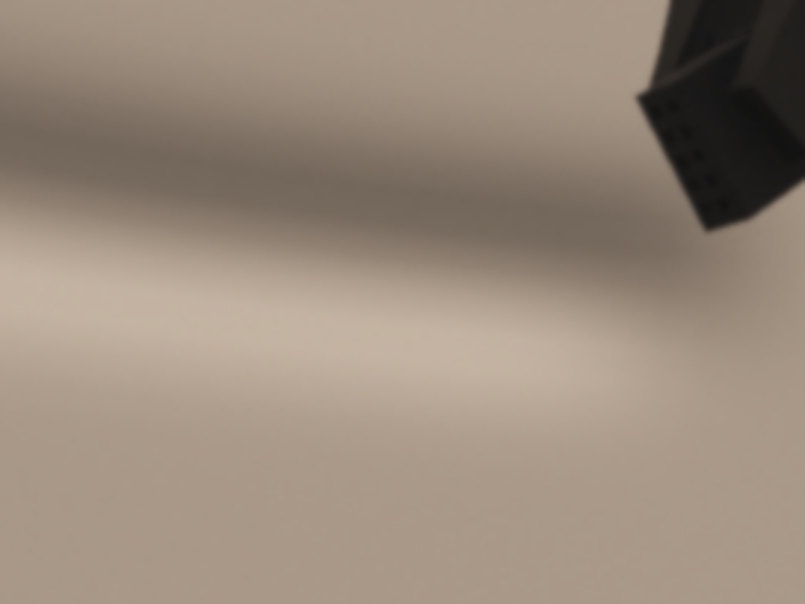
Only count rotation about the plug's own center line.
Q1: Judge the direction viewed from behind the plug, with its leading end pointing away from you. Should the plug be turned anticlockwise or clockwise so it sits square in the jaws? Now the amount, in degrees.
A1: anticlockwise, 8.3 degrees
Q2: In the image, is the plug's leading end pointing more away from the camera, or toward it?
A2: toward
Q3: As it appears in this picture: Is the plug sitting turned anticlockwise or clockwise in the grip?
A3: anticlockwise
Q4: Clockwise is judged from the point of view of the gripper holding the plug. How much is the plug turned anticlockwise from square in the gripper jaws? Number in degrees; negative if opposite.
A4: -8.3
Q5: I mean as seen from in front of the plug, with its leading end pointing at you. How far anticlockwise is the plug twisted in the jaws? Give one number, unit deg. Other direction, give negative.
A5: 8.3
